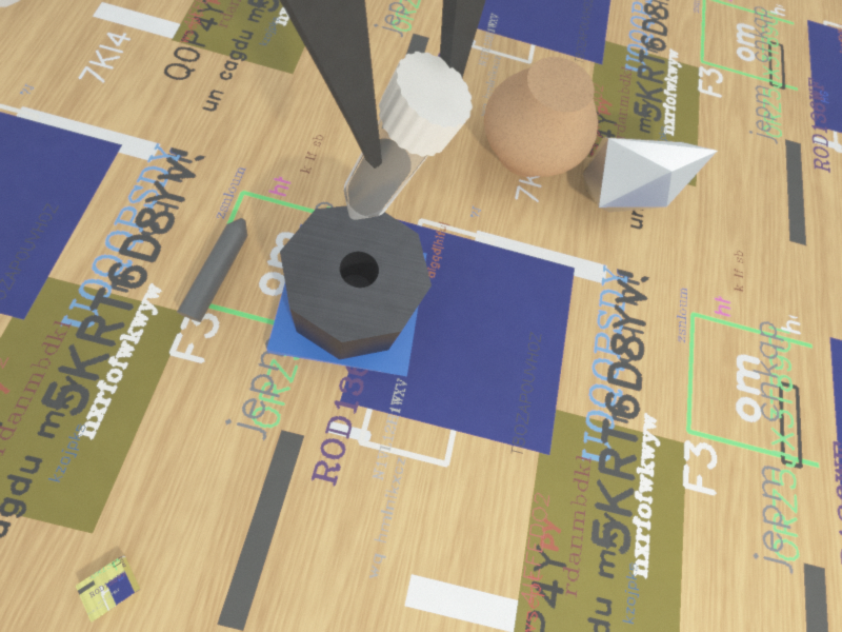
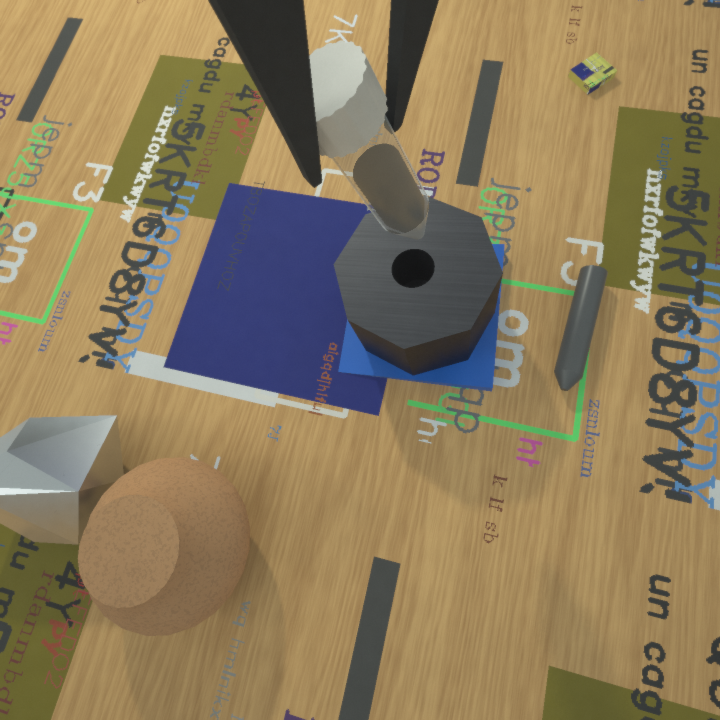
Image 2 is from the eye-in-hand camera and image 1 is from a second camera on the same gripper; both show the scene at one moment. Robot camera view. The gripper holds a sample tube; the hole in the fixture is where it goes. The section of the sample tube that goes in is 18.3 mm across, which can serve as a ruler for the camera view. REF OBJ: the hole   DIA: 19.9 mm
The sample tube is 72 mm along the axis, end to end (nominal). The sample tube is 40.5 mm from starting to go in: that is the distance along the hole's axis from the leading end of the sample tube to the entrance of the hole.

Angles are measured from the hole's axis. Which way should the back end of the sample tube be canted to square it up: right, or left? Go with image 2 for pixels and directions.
It should be canted right.
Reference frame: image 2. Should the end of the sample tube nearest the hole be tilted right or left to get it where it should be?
left
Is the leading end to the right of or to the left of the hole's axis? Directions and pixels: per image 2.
right
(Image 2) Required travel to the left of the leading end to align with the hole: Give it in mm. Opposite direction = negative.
4.5
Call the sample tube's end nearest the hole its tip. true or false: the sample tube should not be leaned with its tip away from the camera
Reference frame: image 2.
false
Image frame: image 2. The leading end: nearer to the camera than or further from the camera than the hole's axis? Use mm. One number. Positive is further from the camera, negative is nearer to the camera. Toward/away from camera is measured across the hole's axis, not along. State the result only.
-7.9
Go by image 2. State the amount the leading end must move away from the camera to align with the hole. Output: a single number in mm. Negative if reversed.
7.9
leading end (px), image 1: (354, 214)
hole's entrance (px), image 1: (359, 269)
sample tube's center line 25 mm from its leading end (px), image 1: (374, 183)
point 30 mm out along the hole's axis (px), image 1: (364, 243)
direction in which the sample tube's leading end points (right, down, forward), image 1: [-0.43, 0.24, 0.87]
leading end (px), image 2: (418, 233)
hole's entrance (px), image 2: (412, 268)
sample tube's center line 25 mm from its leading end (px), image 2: (394, 195)
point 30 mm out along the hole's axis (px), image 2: (406, 233)
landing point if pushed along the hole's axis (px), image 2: (425, 281)
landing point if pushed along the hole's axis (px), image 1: (349, 255)
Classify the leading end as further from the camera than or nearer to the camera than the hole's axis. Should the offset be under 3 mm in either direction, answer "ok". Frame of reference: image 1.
further
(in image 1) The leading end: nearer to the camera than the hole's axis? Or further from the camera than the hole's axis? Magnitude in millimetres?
6.8 mm further
